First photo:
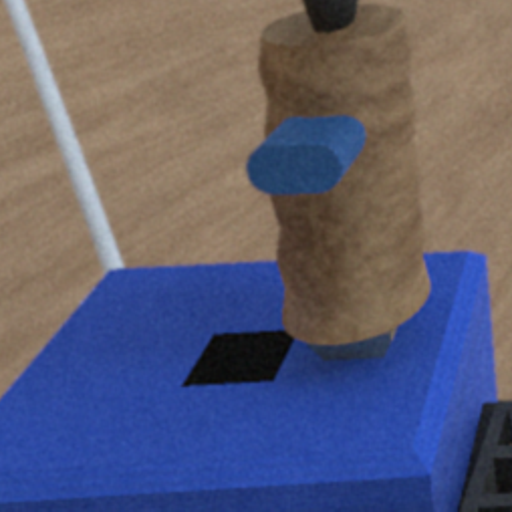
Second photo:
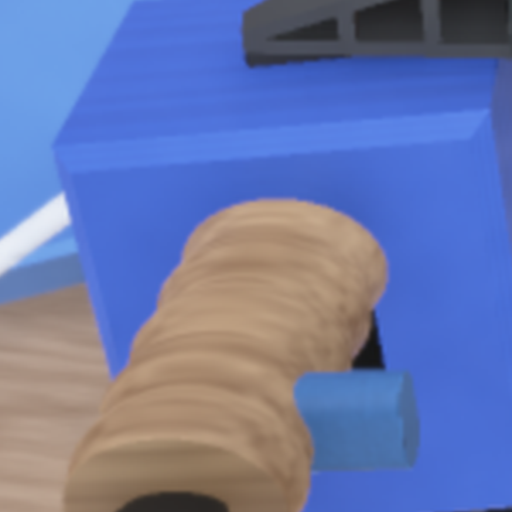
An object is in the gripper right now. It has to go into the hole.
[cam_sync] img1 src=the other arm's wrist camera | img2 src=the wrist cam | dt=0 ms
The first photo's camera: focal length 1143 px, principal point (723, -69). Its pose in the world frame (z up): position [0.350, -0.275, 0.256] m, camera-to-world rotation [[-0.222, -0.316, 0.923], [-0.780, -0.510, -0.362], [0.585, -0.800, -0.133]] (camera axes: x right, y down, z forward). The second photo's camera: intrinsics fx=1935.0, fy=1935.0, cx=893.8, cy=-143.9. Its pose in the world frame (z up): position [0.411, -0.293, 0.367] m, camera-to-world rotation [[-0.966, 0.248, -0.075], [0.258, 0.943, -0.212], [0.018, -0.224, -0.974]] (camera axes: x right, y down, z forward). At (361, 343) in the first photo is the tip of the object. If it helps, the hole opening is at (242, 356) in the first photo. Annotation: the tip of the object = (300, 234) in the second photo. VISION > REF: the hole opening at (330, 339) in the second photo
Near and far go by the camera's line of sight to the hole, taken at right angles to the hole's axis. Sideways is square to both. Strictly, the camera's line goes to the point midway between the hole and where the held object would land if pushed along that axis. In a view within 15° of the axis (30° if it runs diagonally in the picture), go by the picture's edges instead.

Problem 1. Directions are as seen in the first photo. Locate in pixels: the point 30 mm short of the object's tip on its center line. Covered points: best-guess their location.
(339, 82)
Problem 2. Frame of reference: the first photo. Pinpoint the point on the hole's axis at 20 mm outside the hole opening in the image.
(219, 190)
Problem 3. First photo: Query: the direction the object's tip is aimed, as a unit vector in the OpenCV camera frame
[0.02, 0.98, 0.17]
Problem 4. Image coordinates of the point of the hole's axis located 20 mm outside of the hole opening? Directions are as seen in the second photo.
(290, 482)
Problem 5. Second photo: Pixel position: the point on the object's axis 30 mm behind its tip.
(201, 452)
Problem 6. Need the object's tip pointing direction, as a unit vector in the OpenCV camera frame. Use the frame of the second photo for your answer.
[-0.01, -0.41, 0.91]
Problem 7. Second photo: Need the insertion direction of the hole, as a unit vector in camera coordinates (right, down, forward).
[-0.09, -0.40, 0.91]
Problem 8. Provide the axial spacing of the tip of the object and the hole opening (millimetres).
0.4 mm
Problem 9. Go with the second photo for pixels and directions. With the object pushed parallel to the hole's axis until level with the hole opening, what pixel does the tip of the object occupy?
(301, 232)
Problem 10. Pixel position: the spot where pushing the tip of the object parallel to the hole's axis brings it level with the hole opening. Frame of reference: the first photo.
(362, 346)
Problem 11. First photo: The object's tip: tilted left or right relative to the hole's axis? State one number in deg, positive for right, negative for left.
-1
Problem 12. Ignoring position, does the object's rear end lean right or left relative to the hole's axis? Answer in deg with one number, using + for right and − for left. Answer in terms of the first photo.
1
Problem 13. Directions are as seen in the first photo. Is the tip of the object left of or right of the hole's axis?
Right
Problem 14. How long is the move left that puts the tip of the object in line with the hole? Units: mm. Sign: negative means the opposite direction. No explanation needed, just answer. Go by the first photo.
12.2
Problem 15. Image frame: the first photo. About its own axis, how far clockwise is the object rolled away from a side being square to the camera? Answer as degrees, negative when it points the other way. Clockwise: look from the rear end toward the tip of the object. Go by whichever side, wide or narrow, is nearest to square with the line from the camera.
17
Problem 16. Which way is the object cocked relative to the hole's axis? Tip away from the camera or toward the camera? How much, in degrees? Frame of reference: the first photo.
Toward, 4 degrees
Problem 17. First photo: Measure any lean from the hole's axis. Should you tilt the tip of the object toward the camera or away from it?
away
